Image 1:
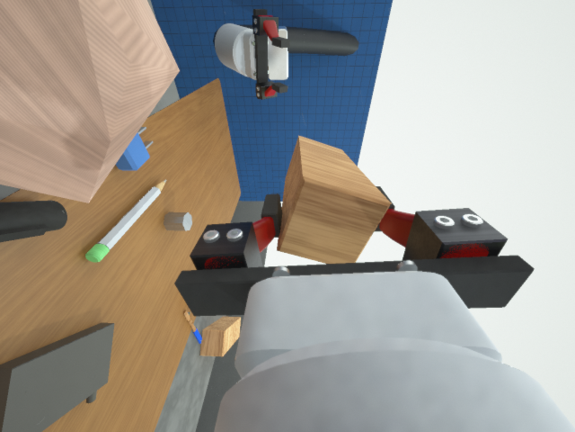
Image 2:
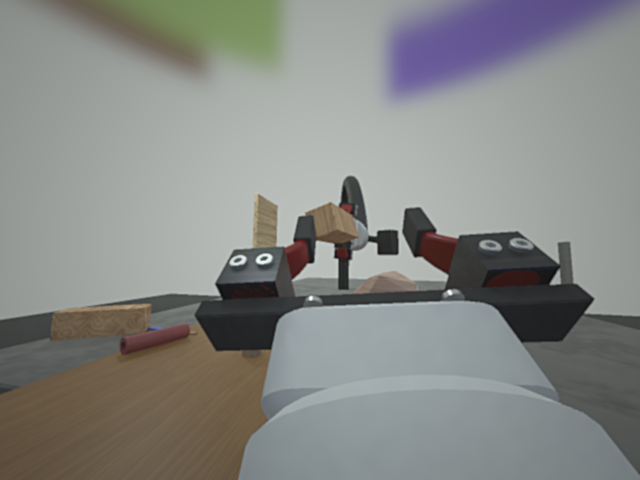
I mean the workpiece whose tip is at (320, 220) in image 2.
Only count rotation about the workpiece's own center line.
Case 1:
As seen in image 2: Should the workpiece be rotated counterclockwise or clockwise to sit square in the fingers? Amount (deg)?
23 deg clockwise
